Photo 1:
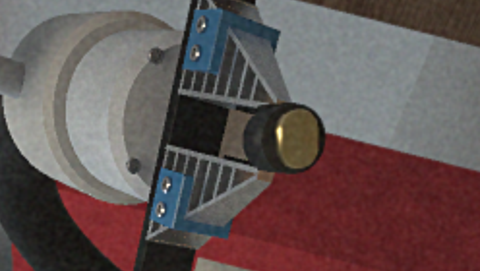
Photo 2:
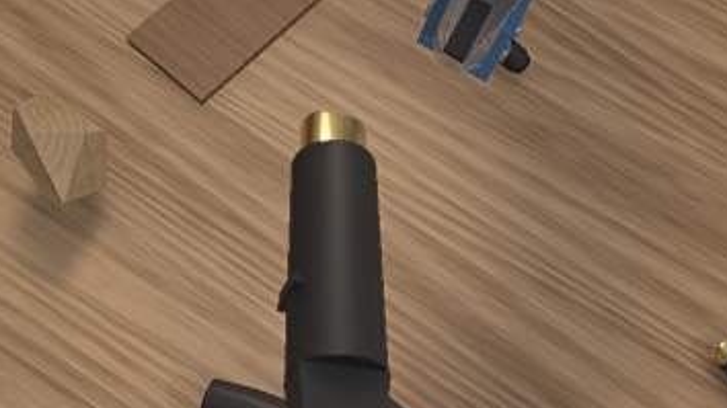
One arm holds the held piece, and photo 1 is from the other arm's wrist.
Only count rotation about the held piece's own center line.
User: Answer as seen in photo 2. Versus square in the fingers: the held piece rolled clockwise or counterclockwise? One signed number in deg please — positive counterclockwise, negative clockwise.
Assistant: -18
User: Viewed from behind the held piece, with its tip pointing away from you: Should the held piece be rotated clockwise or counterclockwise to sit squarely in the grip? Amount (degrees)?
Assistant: counterclockwise, 18 degrees
